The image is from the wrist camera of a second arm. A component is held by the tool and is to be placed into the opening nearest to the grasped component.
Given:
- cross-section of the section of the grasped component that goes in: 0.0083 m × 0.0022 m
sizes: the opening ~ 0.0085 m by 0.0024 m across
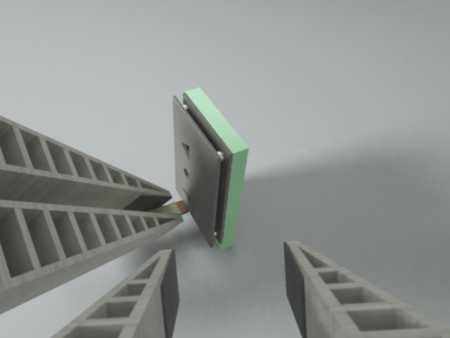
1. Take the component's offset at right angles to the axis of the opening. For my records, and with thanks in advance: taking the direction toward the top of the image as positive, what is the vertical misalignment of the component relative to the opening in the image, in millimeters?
-6.0 mm
